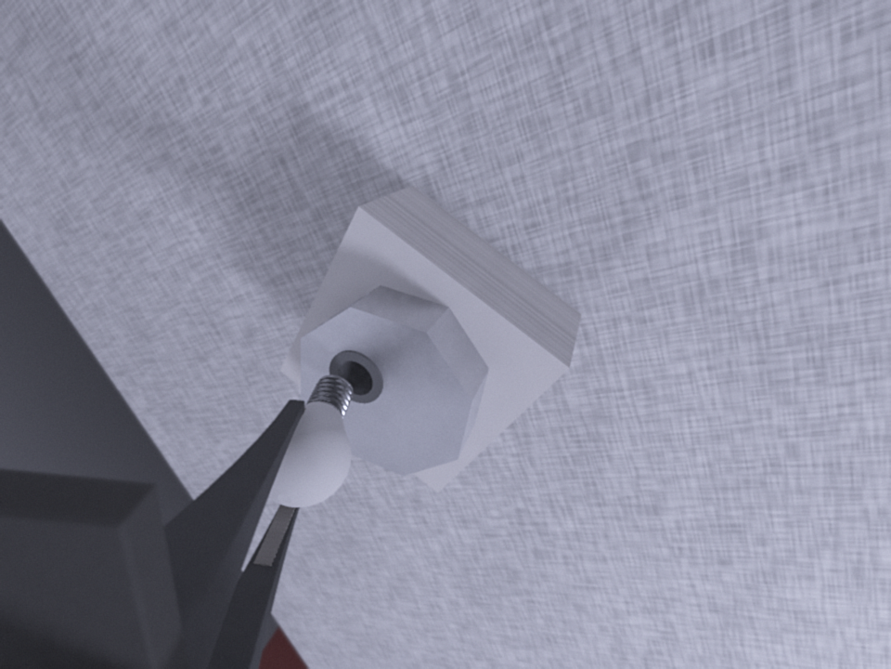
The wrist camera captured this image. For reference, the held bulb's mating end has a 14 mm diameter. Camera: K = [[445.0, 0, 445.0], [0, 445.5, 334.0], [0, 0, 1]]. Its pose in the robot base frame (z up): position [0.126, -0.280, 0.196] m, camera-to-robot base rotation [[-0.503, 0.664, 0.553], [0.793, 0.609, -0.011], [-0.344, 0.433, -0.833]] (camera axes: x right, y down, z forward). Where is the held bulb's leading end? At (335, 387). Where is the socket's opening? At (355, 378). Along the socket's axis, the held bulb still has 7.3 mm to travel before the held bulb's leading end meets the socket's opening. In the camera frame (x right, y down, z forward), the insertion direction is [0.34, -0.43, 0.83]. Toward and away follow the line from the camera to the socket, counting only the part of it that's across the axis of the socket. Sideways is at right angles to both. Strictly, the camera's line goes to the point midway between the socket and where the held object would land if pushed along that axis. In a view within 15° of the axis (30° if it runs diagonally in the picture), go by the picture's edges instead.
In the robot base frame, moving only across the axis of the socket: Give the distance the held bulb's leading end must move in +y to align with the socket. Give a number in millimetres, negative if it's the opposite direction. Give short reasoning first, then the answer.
Move down in the image ≈ 2.6 mm, along [0.16, 0.99, 0.00]
Move away from the camera ≈ -3.0 mm, along [0.99, -0.16, 0.00]
y: 2.6 × 0.99 + -3.0 × -0.16 = 3.1 mm
=> +3.1
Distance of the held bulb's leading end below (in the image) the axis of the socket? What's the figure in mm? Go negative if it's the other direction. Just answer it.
-2.6
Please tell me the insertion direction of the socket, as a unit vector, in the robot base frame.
[0.00, 0.00, -1.00]
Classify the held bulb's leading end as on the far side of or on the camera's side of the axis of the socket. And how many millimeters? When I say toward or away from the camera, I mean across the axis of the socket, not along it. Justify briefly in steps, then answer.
Leading end at (335, 387), socket at (355, 378)
Gap along the axis ≈ 7.3 mm
Pushed straight in, it lands at (346, 377)
Its miss has a component of 5.6 px away from the camera
Scale that way ≈ 1.87 px/mm
Offset = 5.6 / 1.87 = 3.0 mm
=> 3.0 mm to the far side
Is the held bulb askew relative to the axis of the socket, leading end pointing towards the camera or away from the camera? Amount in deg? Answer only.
1° away
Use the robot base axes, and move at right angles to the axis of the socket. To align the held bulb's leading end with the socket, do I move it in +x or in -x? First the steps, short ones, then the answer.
Move down in the image ≈ 2.6 mm, along [0.16, 0.99, 0.00]
Move away from the camera ≈ -3.0 mm, along [0.99, -0.16, 0.00]
x: 2.6 × 0.16 + -3.0 × 0.99 = -2.6 mm
=> -x
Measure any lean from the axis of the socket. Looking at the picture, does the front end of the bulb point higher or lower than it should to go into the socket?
higher
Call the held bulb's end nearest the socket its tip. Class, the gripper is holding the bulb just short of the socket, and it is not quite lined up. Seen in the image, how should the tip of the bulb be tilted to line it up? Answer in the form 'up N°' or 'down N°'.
down 16°
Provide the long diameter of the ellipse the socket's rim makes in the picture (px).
40
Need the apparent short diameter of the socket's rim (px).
29
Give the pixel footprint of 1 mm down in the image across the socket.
2.6
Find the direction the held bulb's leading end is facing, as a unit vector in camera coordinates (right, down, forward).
[0.13, -0.60, 0.79]
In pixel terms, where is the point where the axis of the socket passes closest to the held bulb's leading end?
(344, 388)
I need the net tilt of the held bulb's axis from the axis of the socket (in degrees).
16
